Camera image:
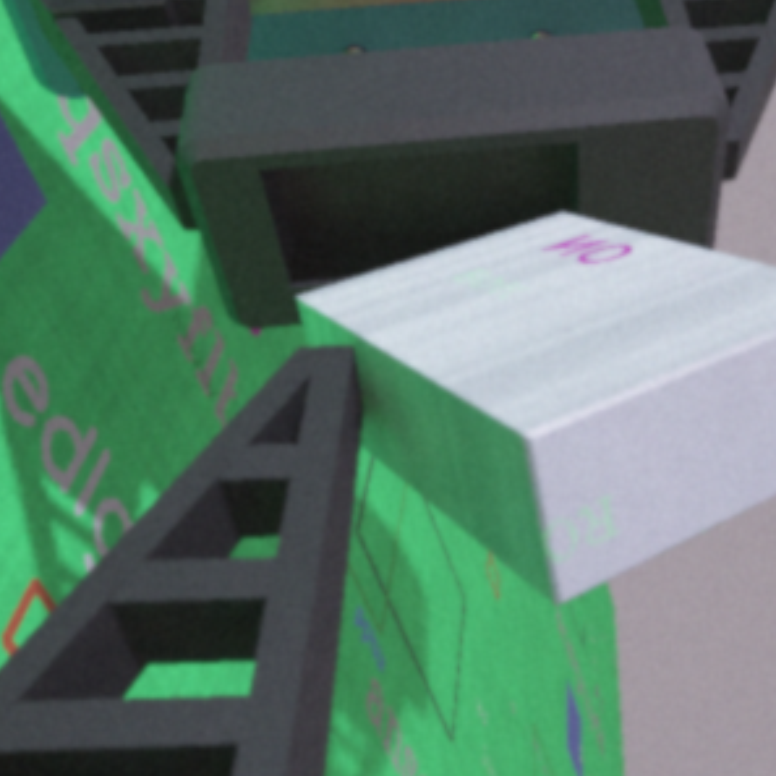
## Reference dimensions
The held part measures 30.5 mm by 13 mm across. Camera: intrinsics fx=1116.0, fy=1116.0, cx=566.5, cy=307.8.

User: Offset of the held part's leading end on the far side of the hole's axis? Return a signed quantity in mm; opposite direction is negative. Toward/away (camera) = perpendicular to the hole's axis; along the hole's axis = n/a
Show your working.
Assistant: Leading end at (448, 310), hole at (428, 217)
Gap along the axis ≈ 21.6 mm
Pushed straight in, it lands at (437, 178)
Its miss has a component of 38.8 px towards the camera
Scale that way ≈ 6.38 px/mm
Offset = 38.8 / 6.38 = 6.1 mm
Final answer: -6.1
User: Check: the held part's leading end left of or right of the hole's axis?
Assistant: Right
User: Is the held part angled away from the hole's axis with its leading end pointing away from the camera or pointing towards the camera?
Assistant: Away
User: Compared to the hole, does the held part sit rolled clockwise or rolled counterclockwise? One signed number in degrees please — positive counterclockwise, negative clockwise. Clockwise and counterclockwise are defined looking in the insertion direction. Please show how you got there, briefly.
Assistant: Across its leading end, its midline runs from (436, 251) to (460, 367)
Matched to the hole, that would run from (434, 252) to (461, 367)
So it's rolled about 1° clockwise
Final answer: -1
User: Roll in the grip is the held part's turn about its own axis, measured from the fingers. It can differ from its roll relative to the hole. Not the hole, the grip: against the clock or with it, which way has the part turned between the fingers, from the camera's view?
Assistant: against
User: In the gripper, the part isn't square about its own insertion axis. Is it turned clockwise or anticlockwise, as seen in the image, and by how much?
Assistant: anticlockwise, 9°
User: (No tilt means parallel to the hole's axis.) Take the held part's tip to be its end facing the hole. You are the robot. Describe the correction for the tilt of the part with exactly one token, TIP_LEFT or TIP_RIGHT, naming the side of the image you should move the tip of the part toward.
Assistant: TIP_RIGHT
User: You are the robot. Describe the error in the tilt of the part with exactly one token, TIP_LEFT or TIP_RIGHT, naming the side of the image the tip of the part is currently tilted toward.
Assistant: TIP_LEFT
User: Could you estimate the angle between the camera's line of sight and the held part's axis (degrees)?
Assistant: 29
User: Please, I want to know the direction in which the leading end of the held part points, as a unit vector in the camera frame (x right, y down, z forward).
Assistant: [-0.52, -0.20, 0.83]
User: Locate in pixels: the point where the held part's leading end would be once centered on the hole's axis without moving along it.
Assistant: (438, 350)
